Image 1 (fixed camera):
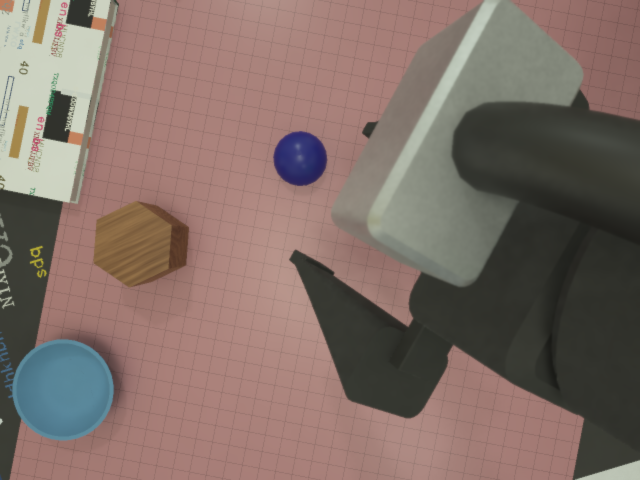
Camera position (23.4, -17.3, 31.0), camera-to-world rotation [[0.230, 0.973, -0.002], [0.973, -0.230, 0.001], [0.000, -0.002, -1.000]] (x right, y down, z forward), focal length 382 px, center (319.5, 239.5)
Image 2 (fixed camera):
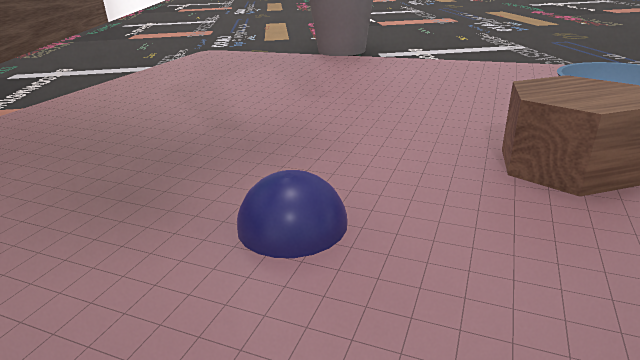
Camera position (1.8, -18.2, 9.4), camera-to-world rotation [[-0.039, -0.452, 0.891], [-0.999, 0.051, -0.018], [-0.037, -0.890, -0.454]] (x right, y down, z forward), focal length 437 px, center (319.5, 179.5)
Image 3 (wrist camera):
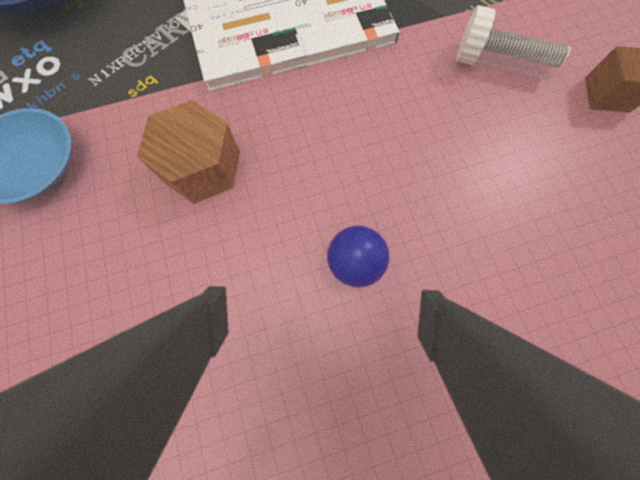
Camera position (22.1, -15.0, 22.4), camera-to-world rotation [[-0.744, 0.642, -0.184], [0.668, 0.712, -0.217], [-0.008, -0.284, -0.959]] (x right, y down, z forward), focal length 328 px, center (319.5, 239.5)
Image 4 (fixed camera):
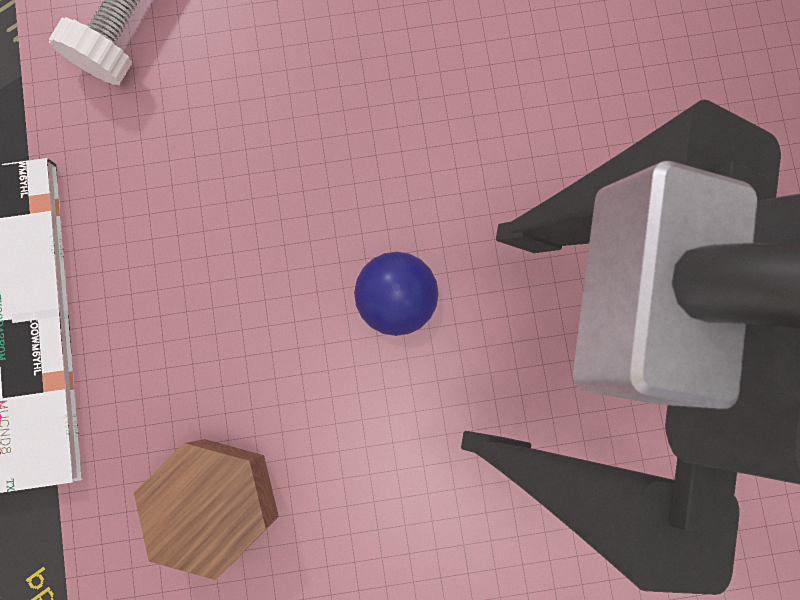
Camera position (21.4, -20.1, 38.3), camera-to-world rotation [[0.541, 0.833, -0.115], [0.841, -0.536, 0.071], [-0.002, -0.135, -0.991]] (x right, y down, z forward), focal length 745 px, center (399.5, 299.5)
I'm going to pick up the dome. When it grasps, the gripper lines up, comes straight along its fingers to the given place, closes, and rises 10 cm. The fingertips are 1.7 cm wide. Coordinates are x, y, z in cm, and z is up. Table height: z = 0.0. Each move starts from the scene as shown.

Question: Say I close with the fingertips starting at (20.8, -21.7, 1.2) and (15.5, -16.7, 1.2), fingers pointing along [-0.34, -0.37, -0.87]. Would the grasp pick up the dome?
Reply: No

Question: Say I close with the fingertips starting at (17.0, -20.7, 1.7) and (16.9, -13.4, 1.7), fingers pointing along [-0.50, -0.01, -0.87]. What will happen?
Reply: It slips out of the fingers as they lift.
